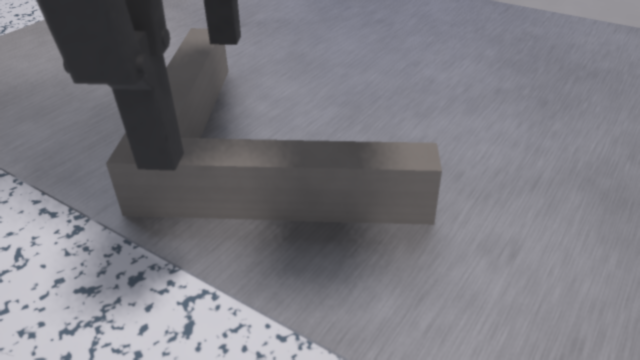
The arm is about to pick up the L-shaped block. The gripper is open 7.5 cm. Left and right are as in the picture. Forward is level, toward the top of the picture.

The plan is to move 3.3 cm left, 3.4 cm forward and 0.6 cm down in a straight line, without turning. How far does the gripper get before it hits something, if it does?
All the way
